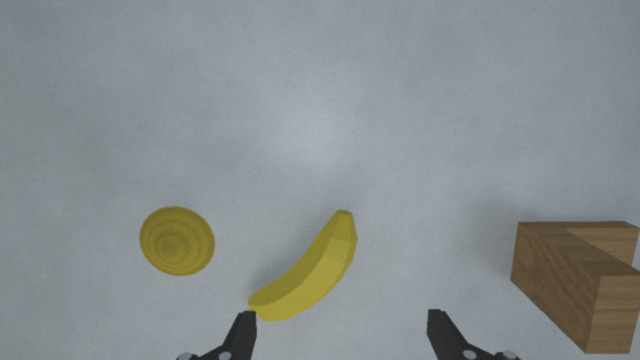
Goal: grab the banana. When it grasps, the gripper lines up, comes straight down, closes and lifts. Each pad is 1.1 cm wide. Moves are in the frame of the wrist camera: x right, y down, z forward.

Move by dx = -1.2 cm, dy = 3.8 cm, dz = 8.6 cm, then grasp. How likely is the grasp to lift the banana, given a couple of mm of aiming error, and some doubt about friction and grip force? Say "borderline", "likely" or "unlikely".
unlikely

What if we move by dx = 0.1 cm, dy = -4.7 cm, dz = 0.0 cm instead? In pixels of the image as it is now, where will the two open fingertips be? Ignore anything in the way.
(258, 223) and (428, 222)

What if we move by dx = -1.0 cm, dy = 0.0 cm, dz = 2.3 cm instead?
(246, 305) and (395, 304)
